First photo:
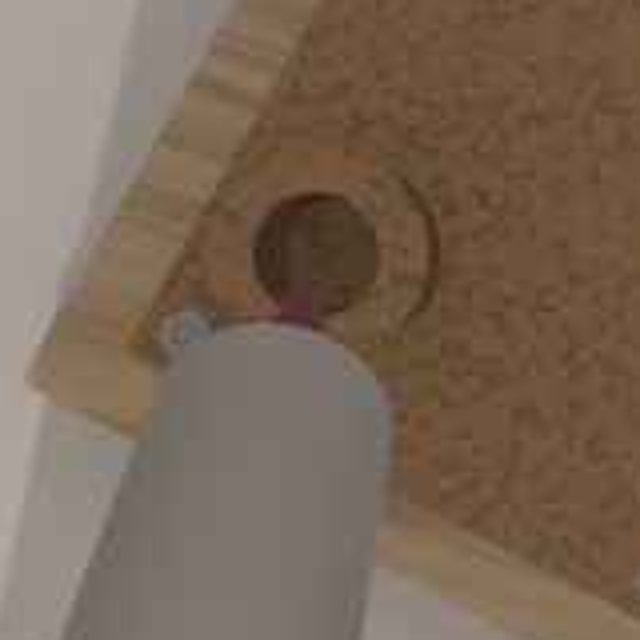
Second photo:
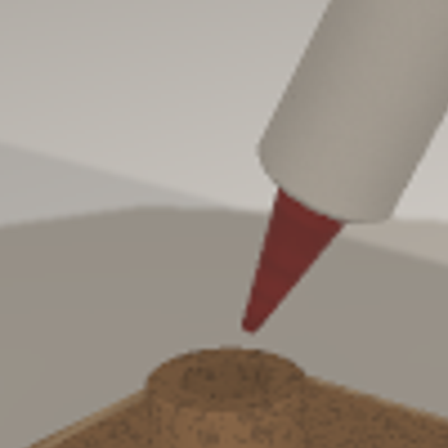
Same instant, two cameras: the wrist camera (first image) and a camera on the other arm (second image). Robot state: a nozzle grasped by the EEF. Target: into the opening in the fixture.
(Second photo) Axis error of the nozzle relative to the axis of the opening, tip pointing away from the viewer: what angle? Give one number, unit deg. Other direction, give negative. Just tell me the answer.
6
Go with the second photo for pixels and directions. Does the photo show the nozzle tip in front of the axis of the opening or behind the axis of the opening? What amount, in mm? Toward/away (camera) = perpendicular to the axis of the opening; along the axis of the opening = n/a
in front, 0.6 mm
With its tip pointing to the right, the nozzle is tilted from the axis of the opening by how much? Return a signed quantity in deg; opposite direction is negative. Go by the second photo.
-26
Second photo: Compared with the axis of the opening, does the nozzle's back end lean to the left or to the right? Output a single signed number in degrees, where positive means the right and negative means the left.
26
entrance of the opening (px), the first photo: (316, 254)
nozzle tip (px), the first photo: (308, 289)
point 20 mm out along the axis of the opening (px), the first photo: (290, 255)
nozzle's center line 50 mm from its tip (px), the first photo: (227, 598)
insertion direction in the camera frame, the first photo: [-0.13, -0.02, 0.99]
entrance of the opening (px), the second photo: (226, 379)
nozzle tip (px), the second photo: (248, 328)
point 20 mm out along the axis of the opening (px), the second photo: (221, 249)
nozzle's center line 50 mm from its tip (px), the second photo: (404, 25)
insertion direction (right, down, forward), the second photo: [0.00, 0.89, 0.46]
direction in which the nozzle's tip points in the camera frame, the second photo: [-0.44, 0.76, 0.47]
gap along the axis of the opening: 8.0 mm
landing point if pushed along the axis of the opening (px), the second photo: (250, 380)
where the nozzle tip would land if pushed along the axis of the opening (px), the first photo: (317, 287)
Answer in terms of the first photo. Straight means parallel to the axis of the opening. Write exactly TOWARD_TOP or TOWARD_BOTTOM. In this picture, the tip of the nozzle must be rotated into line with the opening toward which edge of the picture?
TOWARD_BOTTOM
